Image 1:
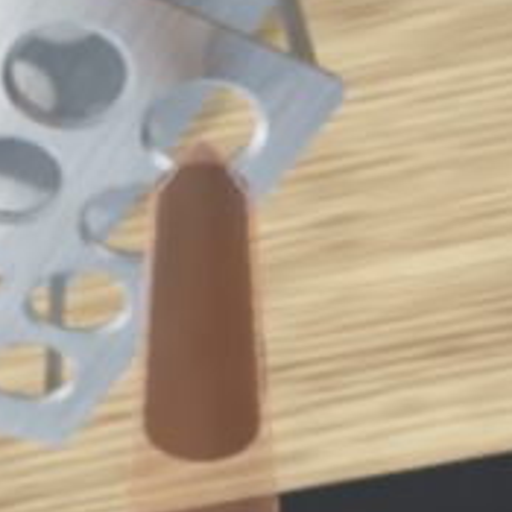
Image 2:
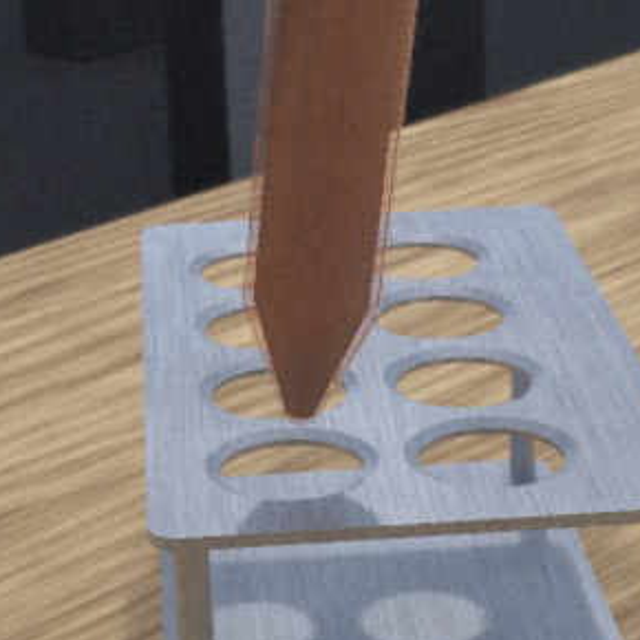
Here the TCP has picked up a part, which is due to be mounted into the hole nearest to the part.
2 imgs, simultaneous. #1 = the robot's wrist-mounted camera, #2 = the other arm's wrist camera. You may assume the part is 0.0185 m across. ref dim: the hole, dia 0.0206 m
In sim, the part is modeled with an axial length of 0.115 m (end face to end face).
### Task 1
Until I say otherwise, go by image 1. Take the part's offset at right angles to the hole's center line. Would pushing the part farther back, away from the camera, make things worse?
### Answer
No
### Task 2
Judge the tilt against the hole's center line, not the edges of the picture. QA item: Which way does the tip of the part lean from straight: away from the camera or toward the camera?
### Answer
The tip leans 7° away from the camera.
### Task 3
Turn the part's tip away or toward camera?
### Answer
toward
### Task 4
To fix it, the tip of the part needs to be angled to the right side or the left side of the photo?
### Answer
It needs to be angled to the left side.
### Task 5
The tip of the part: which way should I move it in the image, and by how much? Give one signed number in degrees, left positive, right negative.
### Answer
4°
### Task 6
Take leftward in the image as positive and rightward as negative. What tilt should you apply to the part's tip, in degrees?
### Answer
4°
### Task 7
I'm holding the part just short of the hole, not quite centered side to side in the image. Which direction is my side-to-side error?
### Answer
Leftward.
